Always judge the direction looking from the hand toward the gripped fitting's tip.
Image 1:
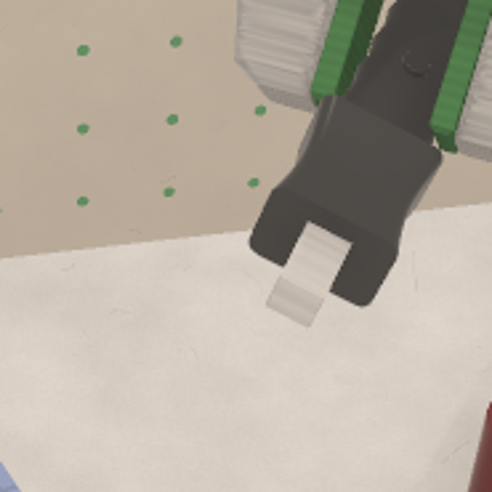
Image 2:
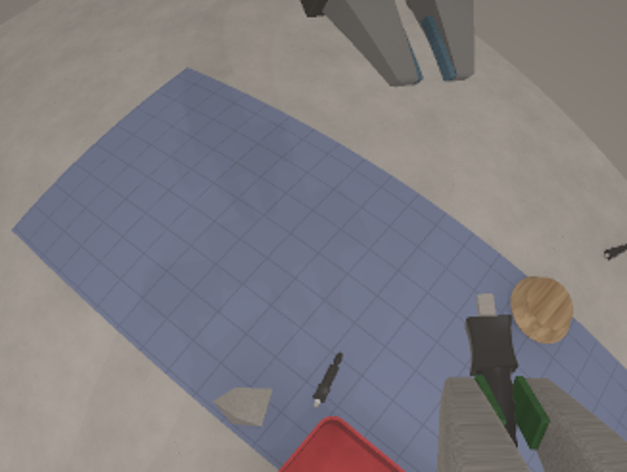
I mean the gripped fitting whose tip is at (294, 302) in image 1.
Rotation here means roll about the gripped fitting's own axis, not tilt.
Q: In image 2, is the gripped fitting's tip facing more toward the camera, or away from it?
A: away

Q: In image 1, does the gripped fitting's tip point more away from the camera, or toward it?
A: toward

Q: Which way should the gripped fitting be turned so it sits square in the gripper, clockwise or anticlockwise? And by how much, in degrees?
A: clockwise, 16 degrees

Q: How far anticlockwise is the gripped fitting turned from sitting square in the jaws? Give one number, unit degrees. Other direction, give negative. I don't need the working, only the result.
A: +16
